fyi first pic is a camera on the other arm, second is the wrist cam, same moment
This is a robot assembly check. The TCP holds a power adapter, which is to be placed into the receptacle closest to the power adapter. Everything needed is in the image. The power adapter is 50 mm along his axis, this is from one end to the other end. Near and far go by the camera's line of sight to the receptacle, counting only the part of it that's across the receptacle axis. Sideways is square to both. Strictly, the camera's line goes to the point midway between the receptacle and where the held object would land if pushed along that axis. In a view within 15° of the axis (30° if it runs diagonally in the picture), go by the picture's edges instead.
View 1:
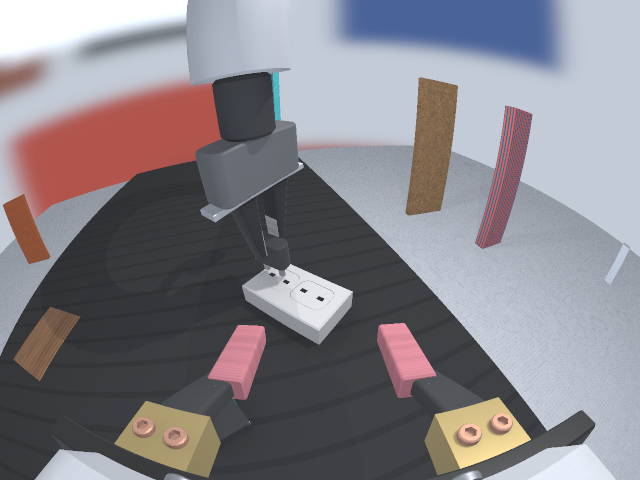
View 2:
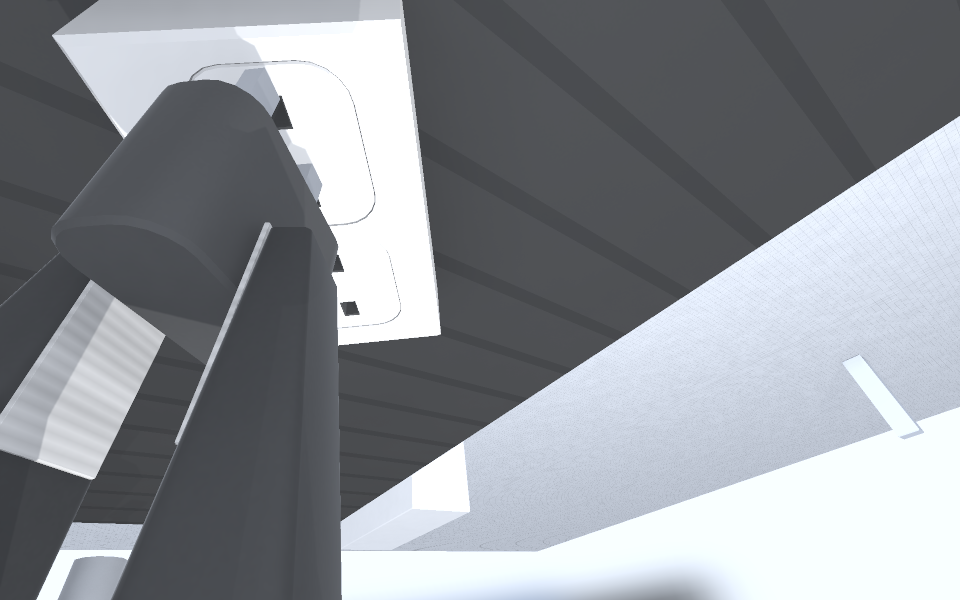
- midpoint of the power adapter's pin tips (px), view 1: (275, 272)
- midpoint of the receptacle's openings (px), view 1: (279, 278)
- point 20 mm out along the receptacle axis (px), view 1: (277, 264)
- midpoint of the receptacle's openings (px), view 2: (292, 158)
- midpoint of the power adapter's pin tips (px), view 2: (289, 132)
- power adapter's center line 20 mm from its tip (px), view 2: (262, 193)
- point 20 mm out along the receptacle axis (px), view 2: (277, 211)
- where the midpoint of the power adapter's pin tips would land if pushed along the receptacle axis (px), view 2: (291, 124)
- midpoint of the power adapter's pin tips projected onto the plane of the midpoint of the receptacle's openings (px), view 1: (275, 274)

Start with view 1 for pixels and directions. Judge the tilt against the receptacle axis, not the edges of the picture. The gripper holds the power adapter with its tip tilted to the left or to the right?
The tip is tilted to the right.

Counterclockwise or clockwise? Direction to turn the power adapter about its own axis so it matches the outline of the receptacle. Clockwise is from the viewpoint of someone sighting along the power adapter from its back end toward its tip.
clockwise

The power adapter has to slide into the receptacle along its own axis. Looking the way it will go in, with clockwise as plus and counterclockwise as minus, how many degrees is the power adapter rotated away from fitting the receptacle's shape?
-6°

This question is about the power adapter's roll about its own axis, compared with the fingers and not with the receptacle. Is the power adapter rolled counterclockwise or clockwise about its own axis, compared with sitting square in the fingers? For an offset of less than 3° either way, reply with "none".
counterclockwise

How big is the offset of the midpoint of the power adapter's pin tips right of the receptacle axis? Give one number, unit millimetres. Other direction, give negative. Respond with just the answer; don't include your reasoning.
-4

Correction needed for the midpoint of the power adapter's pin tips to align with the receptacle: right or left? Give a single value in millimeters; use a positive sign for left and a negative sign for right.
-4

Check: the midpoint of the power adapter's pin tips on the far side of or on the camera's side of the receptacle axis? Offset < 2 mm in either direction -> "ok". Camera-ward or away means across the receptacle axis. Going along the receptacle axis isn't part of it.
far side

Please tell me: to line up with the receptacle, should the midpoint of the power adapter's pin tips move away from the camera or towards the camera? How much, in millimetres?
8 mm towards

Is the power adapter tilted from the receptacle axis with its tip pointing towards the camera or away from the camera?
away

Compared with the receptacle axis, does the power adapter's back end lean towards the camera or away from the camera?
towards
